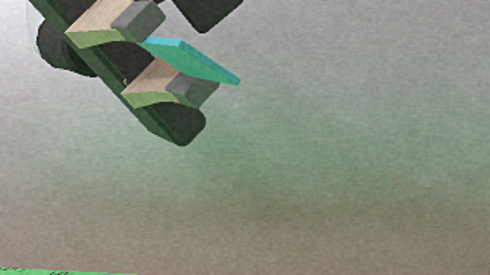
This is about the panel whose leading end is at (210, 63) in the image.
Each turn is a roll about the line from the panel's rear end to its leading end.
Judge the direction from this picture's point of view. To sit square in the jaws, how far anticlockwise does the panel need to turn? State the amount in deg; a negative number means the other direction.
-16
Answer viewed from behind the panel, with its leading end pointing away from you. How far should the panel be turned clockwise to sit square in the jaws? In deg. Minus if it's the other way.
-16
